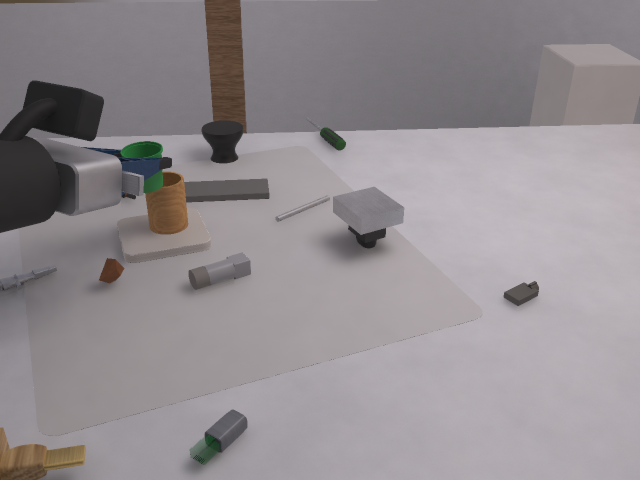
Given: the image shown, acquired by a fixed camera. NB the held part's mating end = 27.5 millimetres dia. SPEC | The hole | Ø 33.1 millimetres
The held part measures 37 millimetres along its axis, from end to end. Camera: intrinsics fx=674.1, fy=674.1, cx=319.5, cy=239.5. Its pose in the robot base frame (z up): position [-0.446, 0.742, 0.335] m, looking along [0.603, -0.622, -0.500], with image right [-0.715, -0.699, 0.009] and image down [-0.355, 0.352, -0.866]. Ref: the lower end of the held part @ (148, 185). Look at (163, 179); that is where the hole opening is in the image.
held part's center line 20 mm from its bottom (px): (144, 166)
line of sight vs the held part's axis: 63 degrees
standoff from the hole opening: 0.9 mm
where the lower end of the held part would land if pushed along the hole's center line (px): (148, 186)
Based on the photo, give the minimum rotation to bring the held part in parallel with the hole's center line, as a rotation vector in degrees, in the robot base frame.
[3, 1, 0]
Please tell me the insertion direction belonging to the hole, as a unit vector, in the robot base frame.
[0.00, 0.00, -1.00]
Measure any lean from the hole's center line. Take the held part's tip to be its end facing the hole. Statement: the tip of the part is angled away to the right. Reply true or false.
true
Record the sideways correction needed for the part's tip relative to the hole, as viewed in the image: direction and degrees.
Left, 2°
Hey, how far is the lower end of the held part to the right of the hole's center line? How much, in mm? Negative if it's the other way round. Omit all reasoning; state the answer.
-14.9
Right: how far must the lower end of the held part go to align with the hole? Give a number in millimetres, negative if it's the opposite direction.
14.9
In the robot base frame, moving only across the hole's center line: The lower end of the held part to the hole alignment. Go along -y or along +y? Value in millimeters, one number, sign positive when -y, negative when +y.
19.5
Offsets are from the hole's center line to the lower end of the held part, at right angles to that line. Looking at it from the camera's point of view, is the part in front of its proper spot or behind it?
front
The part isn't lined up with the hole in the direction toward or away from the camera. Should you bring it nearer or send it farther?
Farther
